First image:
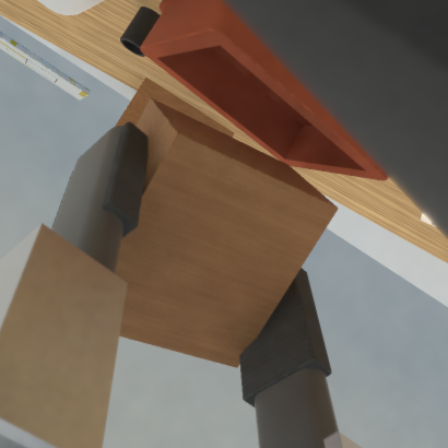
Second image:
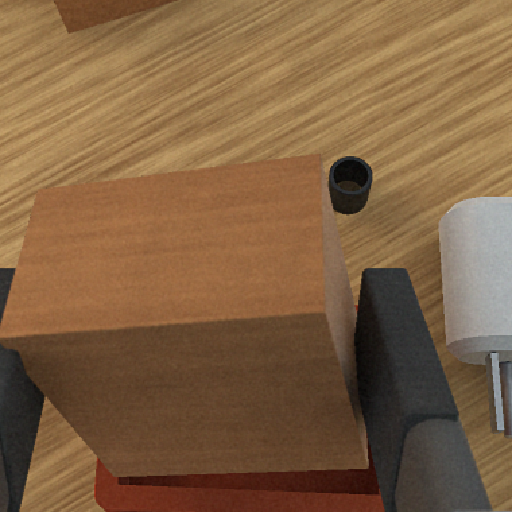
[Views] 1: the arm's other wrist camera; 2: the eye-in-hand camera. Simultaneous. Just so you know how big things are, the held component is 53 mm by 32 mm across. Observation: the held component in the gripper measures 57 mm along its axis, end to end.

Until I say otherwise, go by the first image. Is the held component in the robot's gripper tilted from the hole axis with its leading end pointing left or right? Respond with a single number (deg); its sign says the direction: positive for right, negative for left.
1
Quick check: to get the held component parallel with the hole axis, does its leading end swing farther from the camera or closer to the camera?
Farther
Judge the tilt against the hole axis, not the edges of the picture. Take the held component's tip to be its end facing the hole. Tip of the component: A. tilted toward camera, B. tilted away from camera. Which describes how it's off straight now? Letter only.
A
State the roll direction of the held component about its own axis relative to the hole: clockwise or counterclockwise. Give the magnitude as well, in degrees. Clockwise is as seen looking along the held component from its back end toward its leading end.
2 degrees counterclockwise
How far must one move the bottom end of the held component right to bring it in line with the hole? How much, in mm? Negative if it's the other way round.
-1.4
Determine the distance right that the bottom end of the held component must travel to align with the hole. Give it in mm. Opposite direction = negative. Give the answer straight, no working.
-1.4
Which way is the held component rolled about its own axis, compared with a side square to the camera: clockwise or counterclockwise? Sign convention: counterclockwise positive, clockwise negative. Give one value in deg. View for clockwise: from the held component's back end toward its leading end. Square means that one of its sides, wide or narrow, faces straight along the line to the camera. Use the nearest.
-29
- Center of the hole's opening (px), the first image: (258, 113)
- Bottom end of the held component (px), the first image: (242, 151)
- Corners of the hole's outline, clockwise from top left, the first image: (156, 57), (219, 45), (366, 171), (285, 159)
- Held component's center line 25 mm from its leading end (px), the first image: (199, 224)
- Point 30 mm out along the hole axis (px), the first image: (208, 202)
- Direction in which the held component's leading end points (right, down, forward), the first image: [0.48, -0.86, -0.17]
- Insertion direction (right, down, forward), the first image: [0.50, -0.84, 0.21]
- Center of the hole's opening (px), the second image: (247, 404)
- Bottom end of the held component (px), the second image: (240, 400)
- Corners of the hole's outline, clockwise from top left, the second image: (129, 321), (373, 326), (379, 495), (117, 484)
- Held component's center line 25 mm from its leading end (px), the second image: (211, 341)
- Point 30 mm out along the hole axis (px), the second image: (240, 384)
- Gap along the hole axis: 12.5 mm
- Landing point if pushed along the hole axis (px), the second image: (243, 407)
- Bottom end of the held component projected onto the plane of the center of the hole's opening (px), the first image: (262, 115)
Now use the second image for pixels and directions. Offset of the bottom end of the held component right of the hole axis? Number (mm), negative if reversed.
-1.1
